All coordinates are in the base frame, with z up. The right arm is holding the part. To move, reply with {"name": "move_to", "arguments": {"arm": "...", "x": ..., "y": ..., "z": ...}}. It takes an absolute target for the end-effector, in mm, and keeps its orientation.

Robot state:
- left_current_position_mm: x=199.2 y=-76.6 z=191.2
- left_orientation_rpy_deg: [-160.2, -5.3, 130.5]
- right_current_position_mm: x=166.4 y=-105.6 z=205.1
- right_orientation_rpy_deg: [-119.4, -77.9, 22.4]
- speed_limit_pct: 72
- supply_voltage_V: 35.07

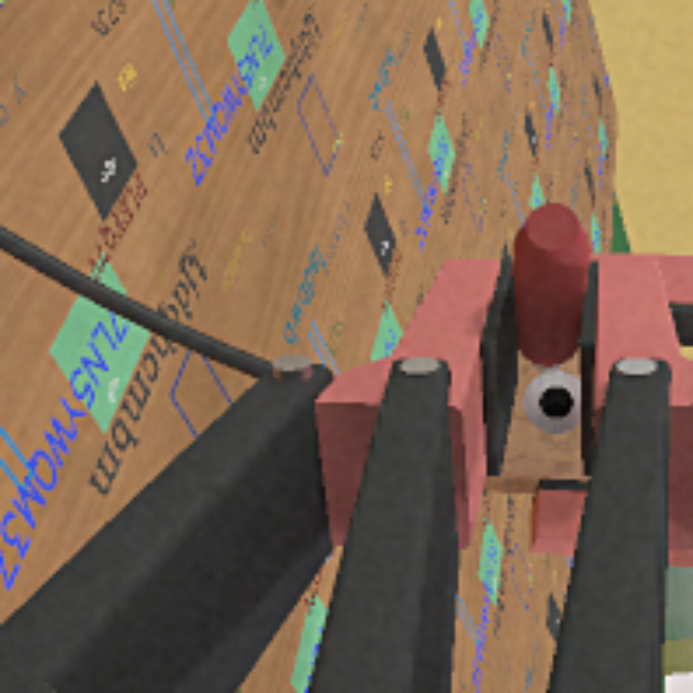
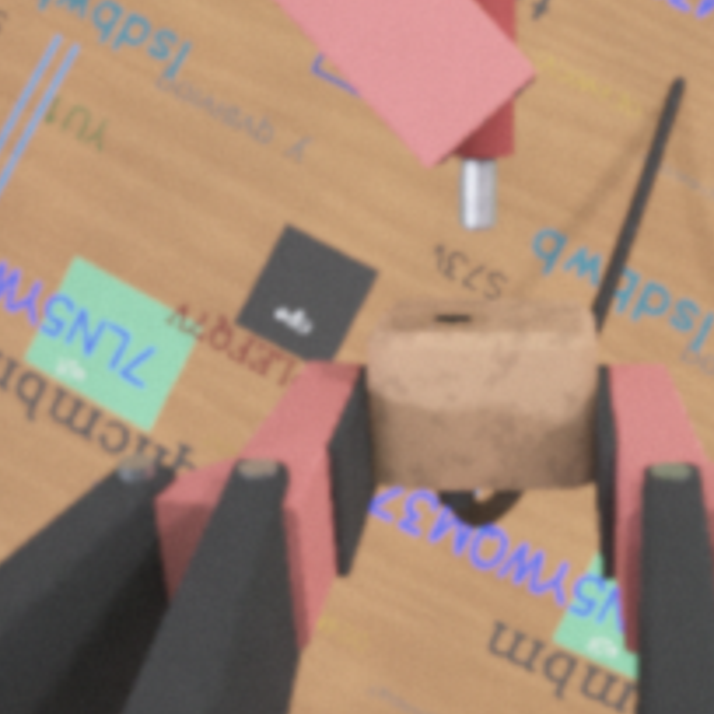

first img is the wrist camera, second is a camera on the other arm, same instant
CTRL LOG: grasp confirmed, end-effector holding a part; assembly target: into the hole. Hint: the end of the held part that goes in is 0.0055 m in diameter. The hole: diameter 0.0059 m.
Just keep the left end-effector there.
{"name": "move_to", "arguments": {"arm": "left", "x": 199.2, "y": -76.6, "z": 191.2}}
